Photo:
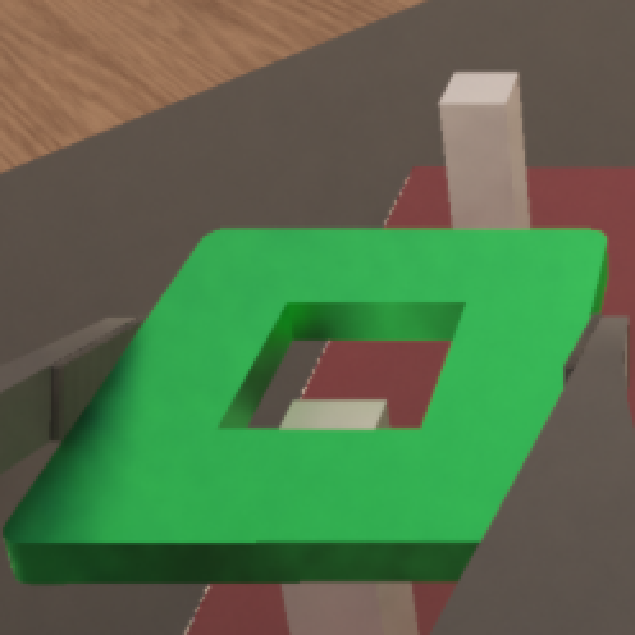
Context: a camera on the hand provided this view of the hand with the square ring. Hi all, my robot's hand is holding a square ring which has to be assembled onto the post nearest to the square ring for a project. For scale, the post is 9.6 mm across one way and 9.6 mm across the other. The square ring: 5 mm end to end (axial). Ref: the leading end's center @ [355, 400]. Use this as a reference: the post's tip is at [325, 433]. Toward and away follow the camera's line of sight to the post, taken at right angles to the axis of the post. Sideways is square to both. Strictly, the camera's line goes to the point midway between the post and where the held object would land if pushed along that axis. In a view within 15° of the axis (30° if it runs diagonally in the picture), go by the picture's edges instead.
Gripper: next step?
It's lined up and straight, so push it straight on.
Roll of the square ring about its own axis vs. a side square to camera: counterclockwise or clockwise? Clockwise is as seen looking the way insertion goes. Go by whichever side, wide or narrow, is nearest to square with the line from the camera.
Clockwise
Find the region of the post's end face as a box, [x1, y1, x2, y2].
[259, 400, 386, 469]
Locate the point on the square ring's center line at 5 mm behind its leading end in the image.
[349, 361]
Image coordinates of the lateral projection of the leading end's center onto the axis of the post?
[323, 426]
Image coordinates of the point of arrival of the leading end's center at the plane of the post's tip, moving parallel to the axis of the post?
[356, 407]
